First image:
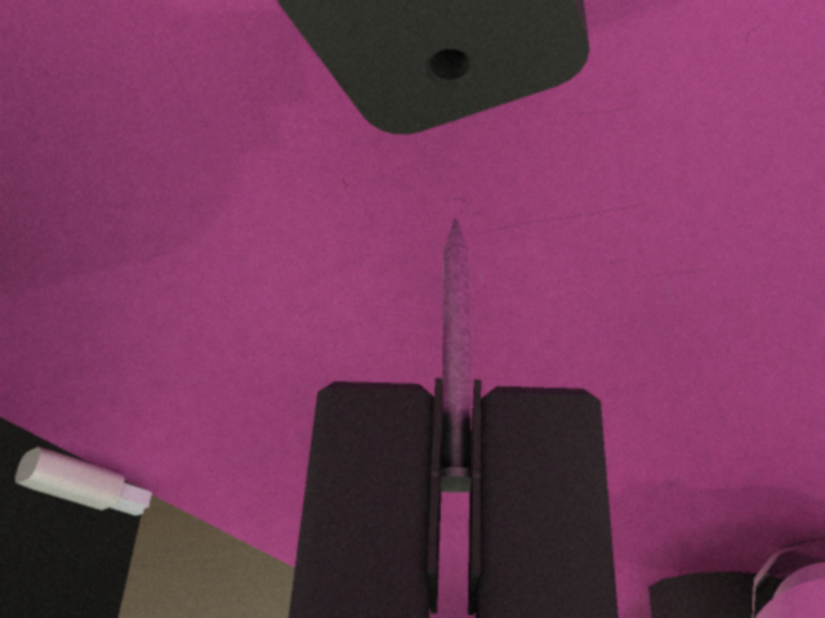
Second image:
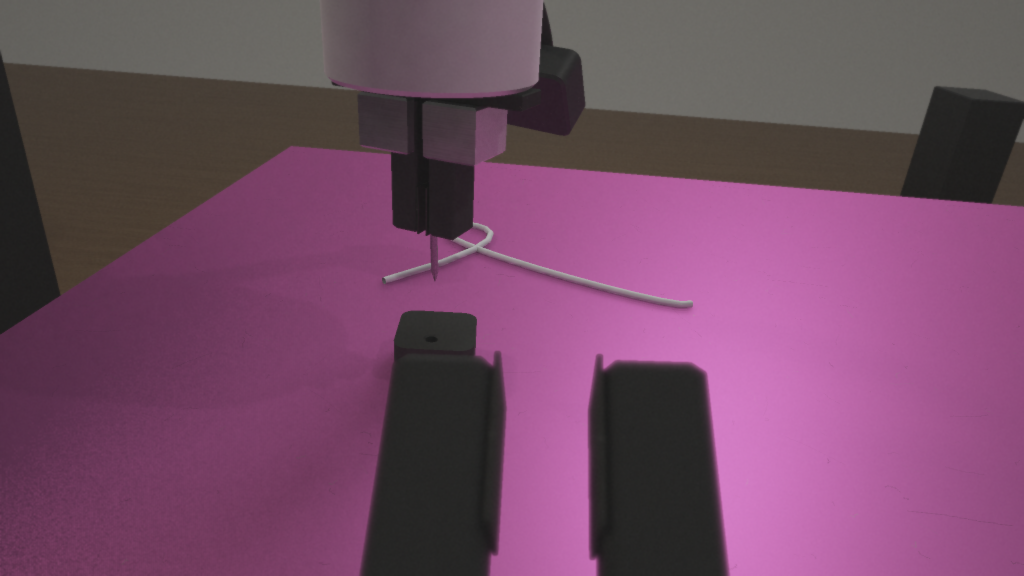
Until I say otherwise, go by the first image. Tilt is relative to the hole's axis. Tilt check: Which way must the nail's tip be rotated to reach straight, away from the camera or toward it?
The tip must be rotated 6° away from the camera.
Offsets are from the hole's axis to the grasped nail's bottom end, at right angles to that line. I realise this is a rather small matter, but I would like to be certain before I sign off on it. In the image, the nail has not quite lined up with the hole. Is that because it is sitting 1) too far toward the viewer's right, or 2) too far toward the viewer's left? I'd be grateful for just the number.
1
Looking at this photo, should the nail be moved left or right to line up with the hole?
It should be moved left.
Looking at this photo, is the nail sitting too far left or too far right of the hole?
It's sitting too far right.
